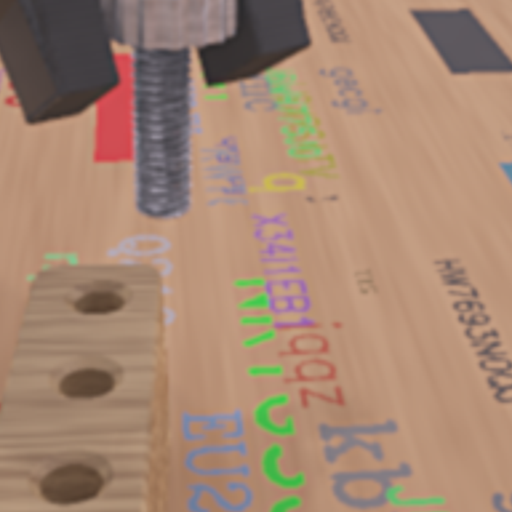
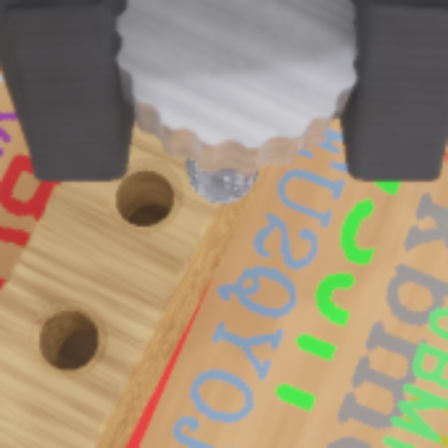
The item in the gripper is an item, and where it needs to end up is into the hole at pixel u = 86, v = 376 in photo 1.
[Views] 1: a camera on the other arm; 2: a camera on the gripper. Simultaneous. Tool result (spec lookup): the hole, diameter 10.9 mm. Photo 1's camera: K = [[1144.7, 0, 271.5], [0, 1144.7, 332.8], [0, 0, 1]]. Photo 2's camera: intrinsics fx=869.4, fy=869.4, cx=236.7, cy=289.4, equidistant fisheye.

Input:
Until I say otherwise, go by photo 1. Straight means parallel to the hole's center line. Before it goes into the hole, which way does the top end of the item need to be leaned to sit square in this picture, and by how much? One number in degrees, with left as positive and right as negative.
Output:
2°
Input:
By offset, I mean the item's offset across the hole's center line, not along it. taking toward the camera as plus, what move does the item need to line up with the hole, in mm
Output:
-2.9 mm
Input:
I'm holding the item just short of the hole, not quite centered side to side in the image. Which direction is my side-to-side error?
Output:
Rightward.
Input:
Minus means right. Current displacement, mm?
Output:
-16.0 mm
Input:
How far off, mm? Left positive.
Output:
-16.0 mm
